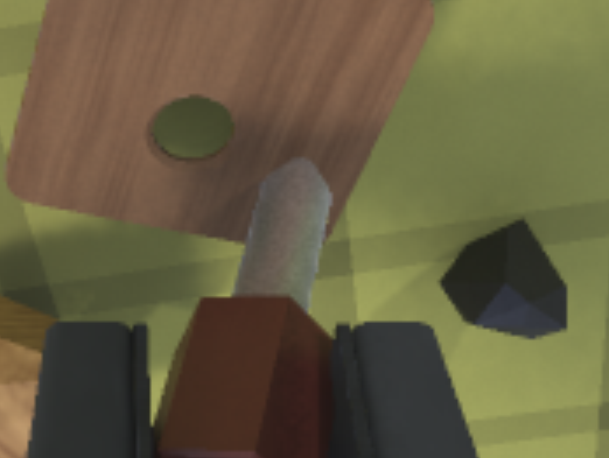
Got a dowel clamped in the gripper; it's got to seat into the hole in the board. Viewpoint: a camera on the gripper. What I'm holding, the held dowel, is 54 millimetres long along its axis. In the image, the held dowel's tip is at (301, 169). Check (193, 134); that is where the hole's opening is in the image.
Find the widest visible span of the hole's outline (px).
82 px

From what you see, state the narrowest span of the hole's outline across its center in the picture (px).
65 px

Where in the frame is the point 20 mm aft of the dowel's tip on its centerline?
(276, 276)

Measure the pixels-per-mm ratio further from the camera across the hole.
6.5

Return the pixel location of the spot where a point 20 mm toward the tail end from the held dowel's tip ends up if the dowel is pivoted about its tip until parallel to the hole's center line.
(319, 280)

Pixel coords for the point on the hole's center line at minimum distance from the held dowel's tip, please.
(194, 145)

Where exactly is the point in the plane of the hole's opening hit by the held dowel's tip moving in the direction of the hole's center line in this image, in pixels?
(299, 158)

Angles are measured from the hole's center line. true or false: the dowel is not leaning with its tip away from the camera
false

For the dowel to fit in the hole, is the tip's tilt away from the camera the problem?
Yes

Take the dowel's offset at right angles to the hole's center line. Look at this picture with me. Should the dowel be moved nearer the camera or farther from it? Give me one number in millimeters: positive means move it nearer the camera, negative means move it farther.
+6.1 mm

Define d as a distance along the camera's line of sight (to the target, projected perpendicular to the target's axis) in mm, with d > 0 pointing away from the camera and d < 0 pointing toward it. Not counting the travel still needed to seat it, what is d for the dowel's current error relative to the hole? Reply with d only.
6.1

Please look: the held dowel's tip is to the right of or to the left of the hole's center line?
Right
